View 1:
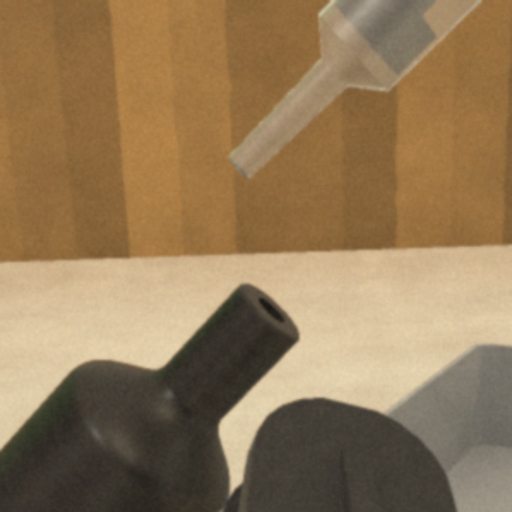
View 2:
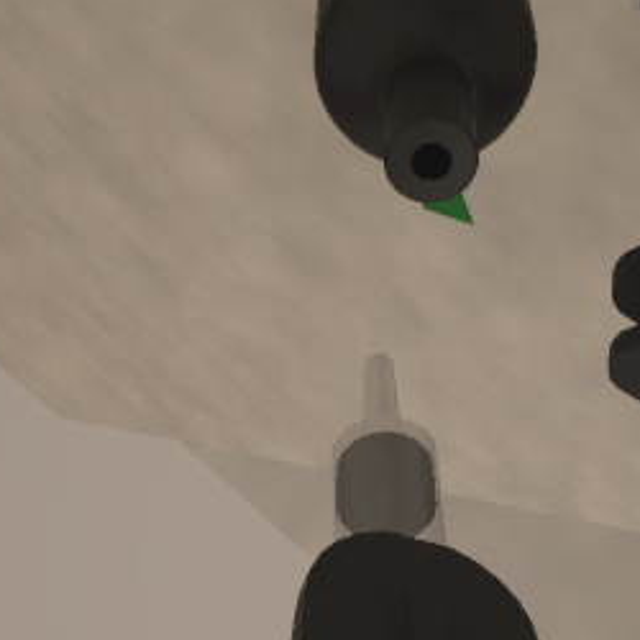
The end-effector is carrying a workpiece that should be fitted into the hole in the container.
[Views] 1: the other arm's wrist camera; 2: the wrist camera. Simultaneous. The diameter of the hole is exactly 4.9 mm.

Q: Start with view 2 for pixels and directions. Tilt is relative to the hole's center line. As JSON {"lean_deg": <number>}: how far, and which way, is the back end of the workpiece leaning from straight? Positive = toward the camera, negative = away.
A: {"lean_deg": 3.5}

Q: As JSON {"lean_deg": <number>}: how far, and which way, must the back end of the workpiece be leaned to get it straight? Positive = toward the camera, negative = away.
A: {"lean_deg": -3.5}

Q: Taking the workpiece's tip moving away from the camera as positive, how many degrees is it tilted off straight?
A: 3.5°

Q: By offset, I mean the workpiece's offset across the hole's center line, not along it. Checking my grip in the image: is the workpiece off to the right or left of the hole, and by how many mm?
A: Left, 7.0 mm

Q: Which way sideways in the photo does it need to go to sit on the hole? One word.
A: right

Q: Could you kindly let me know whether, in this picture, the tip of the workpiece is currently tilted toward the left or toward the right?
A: The tip is tilted toward the left.

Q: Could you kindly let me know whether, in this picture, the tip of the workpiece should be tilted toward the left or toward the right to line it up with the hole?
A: The tip should be tilted toward the right.

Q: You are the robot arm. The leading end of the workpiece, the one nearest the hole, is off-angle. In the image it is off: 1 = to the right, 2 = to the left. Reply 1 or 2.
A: 2

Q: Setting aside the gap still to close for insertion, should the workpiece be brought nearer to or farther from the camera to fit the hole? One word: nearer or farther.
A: nearer

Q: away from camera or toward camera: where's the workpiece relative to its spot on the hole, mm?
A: away from camera, 19.1 mm

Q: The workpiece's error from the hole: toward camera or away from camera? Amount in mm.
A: Away from camera, 19.1 mm.
